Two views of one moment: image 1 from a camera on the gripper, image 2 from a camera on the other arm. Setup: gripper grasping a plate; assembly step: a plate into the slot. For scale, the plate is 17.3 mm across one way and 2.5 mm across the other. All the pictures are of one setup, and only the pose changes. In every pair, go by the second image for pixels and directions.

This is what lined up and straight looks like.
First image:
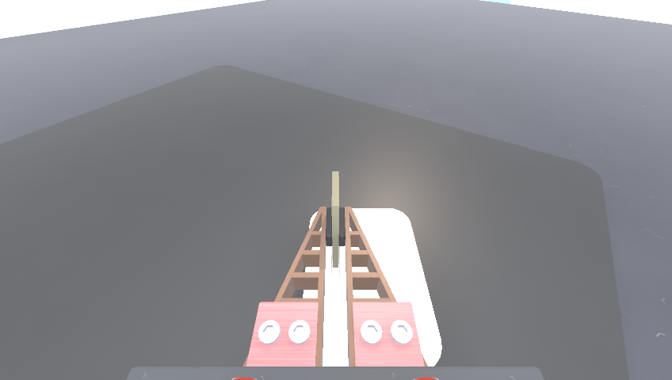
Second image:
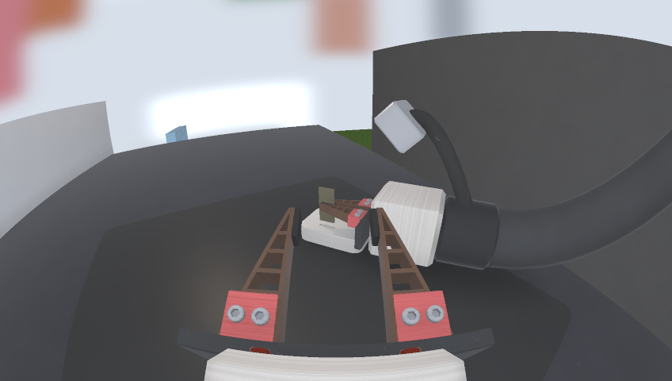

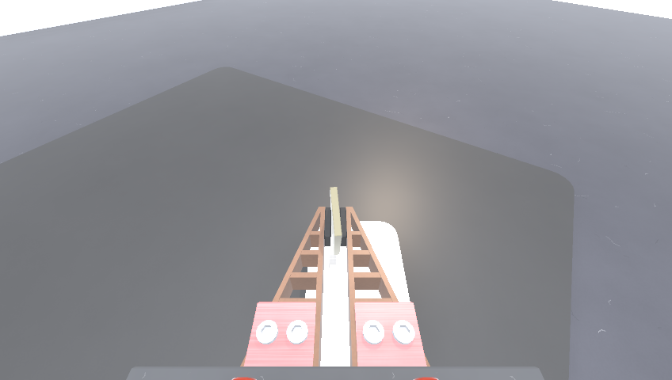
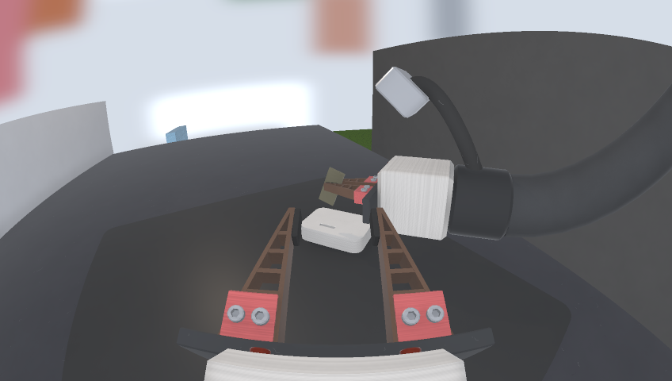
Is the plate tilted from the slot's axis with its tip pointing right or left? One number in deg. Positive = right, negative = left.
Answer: -18
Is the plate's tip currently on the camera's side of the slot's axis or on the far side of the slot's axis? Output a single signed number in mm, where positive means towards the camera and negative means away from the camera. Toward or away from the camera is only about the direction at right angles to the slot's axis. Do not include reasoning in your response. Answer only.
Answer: -2.1
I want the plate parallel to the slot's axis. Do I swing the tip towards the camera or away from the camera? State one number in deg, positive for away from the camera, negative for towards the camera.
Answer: -9
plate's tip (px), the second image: (326, 202)
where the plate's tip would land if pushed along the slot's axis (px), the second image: (326, 225)
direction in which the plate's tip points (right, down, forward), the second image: [-0.31, 0.81, 0.50]
